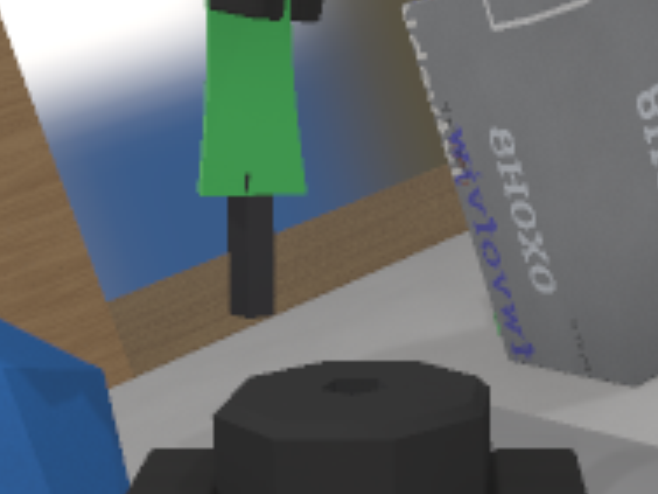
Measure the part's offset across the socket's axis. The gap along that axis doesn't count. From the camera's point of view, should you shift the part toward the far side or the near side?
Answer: The near side
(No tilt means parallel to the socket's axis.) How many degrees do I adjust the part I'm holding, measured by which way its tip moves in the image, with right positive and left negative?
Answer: 1.5°
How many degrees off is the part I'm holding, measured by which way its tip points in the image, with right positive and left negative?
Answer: -1.5°
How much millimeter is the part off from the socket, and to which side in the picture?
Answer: 12 mm to the left
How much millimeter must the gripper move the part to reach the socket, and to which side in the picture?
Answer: 12 mm to the right
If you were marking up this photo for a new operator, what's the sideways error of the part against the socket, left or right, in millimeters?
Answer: Left, 12 mm
